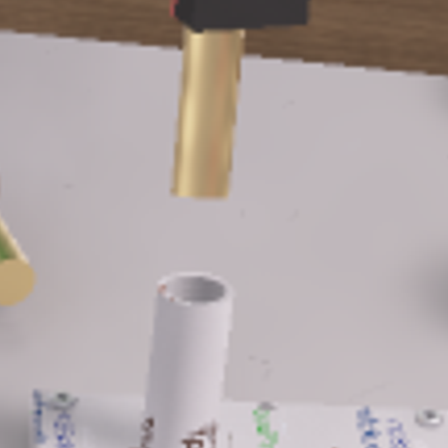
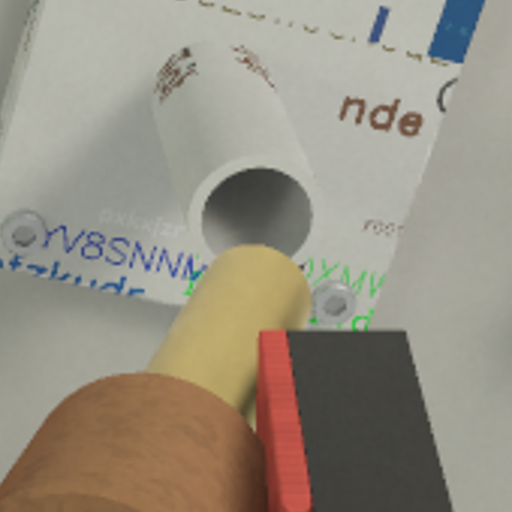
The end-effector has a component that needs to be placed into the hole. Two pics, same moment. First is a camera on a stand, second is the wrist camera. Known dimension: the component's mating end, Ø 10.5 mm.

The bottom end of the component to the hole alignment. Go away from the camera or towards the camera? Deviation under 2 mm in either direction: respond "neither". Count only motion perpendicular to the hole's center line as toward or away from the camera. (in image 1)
towards
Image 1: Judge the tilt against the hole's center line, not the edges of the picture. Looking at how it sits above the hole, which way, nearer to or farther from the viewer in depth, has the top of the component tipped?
Away from the viewer
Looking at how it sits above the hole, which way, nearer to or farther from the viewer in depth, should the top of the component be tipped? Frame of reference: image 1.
Toward the viewer
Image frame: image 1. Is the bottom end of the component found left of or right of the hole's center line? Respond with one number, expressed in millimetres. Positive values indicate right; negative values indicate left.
-1.2
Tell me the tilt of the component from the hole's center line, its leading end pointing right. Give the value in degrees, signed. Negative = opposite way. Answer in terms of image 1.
1
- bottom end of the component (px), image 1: (199, 195)
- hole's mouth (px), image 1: (195, 289)
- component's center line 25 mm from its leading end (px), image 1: (212, 54)
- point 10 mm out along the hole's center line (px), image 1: (201, 239)
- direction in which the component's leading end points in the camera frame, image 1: [-0.06, 0.97, 0.24]
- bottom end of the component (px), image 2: (254, 299)
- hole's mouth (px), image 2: (256, 219)
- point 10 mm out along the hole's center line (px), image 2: (272, 262)
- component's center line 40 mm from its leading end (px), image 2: (161, 476)
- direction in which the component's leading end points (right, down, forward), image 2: [0.23, -0.25, 0.94]
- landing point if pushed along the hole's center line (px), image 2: (229, 222)
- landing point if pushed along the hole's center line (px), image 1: (189, 282)
